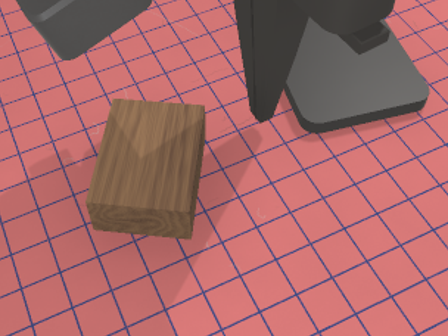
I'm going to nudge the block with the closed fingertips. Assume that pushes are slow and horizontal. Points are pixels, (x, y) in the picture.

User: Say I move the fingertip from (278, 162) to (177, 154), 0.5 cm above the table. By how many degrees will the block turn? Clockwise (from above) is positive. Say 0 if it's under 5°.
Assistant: -23
